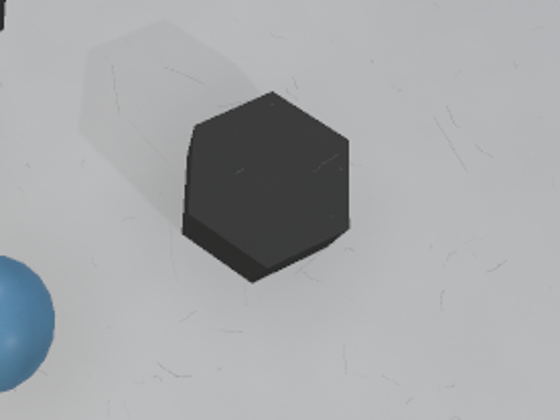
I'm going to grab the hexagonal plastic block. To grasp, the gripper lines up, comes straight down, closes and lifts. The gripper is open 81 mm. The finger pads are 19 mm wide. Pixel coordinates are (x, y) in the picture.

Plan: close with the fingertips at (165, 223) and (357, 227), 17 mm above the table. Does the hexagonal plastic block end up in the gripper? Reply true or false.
true
